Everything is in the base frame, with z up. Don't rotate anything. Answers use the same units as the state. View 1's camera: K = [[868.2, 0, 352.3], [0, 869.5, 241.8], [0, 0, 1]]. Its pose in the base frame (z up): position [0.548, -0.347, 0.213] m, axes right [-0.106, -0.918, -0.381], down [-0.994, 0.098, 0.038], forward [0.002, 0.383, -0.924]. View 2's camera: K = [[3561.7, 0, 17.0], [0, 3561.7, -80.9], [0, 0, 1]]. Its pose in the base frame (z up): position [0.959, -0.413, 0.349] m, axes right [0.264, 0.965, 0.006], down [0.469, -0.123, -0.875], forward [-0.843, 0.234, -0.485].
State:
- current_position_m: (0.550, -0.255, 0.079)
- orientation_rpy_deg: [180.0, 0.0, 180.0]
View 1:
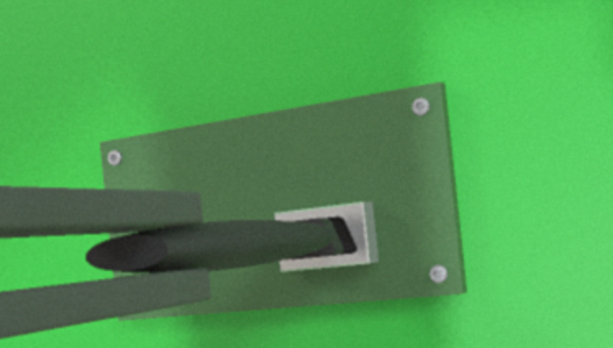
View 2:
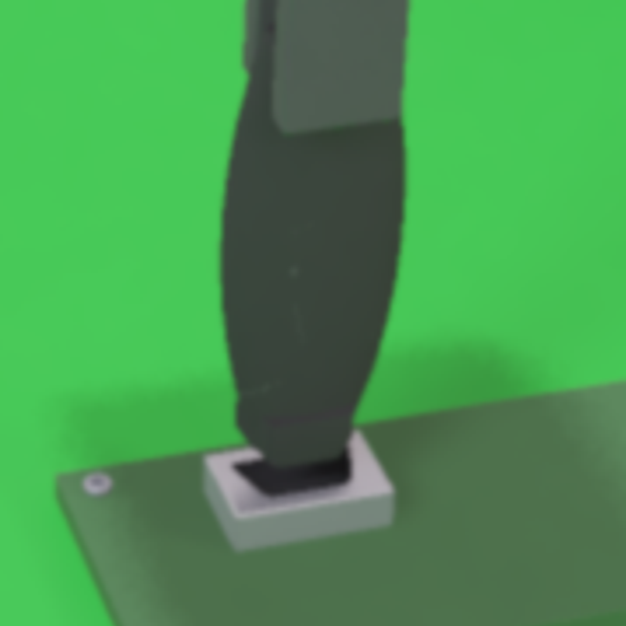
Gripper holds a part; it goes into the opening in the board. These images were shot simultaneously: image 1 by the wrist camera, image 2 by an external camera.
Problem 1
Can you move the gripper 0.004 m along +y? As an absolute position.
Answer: (0.550, -0.251, 0.079)
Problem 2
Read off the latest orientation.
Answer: [180.0, 0.0, 180.0]
